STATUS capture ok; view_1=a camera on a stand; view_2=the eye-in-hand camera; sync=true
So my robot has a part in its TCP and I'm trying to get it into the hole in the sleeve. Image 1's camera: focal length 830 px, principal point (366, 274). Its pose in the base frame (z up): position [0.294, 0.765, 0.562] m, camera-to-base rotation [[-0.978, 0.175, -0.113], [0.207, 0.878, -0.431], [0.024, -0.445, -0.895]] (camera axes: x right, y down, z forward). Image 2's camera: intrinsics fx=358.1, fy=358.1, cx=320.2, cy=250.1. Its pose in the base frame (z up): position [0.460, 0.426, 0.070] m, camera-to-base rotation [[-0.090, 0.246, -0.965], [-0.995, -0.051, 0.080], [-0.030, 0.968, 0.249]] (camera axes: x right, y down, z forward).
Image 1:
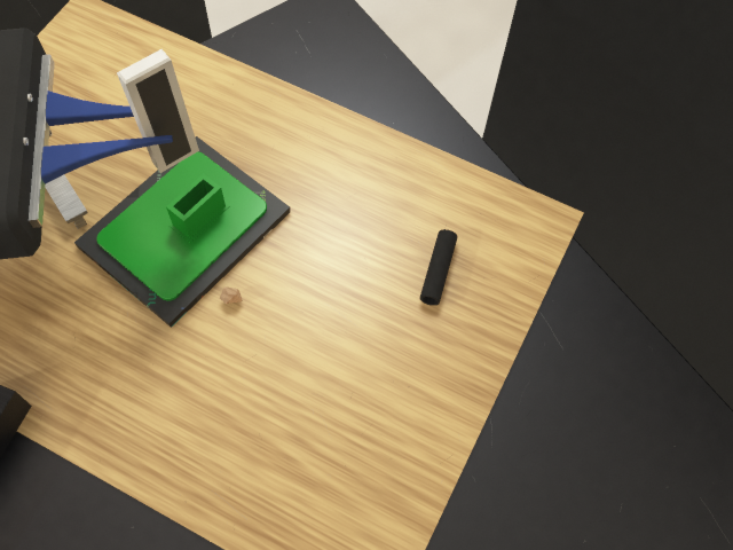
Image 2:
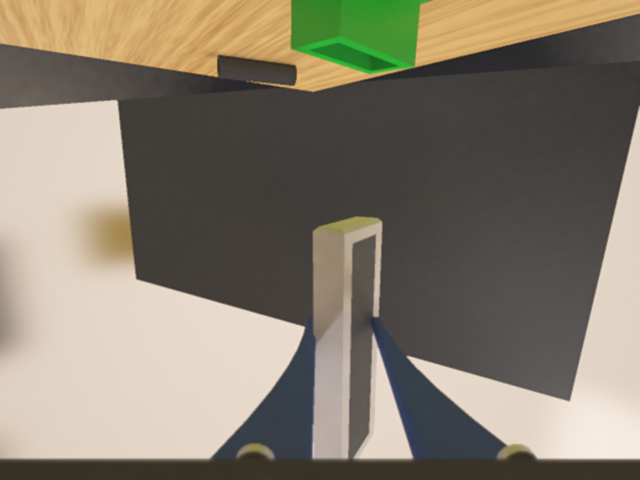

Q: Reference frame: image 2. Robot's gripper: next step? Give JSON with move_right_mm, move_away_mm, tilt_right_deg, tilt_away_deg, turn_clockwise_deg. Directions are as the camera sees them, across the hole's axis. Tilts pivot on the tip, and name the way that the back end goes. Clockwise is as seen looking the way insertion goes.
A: {"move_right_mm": -0.6, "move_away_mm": 3.5, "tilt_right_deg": -2, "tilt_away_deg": 2, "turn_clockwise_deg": -13}

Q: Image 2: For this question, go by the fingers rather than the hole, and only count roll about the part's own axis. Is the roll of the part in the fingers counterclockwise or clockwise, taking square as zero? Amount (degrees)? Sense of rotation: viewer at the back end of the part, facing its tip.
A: 30 deg counterclockwise

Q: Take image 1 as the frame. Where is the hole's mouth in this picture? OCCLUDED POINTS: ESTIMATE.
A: (193, 196)

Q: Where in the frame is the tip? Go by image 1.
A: (176, 157)

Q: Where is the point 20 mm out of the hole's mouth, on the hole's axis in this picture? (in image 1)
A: (189, 182)

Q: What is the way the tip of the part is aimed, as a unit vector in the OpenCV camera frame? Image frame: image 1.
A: [0.01, 0.47, 0.88]

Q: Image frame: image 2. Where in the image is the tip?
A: (350, 222)

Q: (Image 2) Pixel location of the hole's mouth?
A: (357, 58)

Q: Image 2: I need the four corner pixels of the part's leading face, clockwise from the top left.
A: (319, 226), (356, 216), (377, 218), (342, 228)

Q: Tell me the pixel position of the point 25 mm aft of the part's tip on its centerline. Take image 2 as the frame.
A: (349, 293)

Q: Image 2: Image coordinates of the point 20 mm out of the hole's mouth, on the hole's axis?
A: (353, 127)

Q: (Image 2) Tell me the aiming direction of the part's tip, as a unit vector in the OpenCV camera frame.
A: [0.00, -0.98, -0.22]

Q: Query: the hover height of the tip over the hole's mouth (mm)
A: 50.2

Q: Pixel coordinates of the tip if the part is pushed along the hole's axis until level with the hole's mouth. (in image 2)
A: (359, 55)

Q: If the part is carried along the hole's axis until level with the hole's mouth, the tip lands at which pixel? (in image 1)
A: (188, 197)
